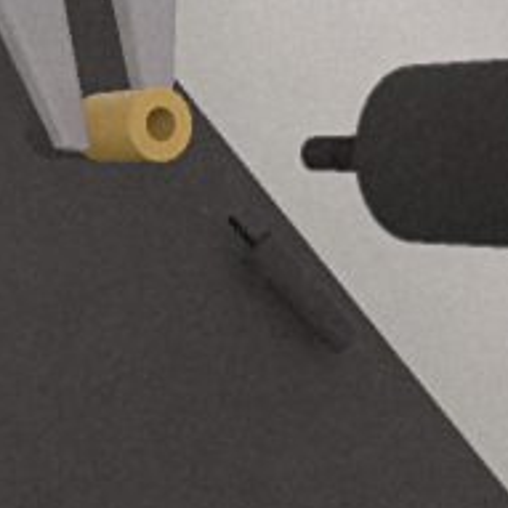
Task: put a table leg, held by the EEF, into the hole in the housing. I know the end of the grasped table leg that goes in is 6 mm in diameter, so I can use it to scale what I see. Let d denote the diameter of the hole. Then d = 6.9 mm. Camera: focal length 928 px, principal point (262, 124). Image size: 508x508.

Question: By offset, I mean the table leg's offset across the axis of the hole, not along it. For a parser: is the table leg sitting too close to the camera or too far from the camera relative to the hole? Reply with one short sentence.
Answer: It is too far from the camera.

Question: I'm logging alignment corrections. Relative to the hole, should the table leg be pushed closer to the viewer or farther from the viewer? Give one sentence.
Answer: It should be pushed closer to the viewer.

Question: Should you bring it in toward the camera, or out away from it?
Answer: In toward the camera

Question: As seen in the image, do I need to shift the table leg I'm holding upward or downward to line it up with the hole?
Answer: upward
